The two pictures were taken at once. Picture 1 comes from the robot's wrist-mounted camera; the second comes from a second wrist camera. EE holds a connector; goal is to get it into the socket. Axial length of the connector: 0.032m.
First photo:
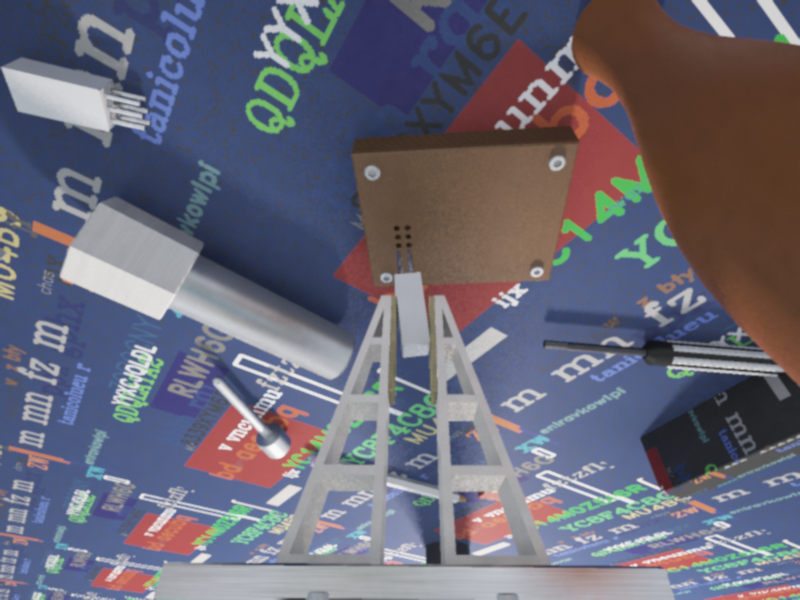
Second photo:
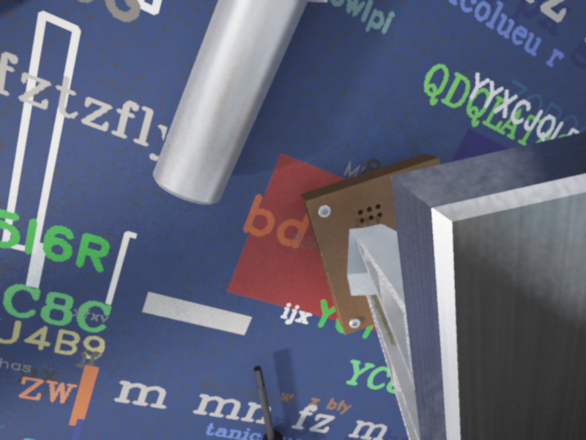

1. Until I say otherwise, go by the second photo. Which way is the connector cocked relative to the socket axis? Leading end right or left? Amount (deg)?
Right, 18°

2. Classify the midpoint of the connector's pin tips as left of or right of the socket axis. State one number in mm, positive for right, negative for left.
-3

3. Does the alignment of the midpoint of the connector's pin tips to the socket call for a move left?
No

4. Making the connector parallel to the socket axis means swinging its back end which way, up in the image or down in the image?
Up

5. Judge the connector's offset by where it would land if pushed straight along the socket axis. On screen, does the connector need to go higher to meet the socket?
Yes

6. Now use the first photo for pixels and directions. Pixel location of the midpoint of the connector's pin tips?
(404, 256)

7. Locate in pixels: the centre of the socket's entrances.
(403, 237)

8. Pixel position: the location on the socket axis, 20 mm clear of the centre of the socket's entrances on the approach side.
(401, 277)

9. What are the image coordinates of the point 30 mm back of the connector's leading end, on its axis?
(415, 343)

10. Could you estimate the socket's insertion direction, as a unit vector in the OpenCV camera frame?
[0.02, -0.71, 0.71]

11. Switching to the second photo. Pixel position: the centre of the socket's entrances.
(370, 213)

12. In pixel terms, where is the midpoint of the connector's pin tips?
(367, 222)

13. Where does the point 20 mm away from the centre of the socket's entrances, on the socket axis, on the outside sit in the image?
(393, 234)

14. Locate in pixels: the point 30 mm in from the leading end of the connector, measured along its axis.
(369, 278)

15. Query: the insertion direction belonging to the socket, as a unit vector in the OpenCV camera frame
[-0.16, -0.34, 0.93]

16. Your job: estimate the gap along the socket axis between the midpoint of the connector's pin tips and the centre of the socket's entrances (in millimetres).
6 mm

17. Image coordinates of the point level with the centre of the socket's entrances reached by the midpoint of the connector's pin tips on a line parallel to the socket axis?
(362, 217)

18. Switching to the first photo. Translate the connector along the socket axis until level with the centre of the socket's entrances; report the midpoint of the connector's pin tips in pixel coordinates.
(404, 245)
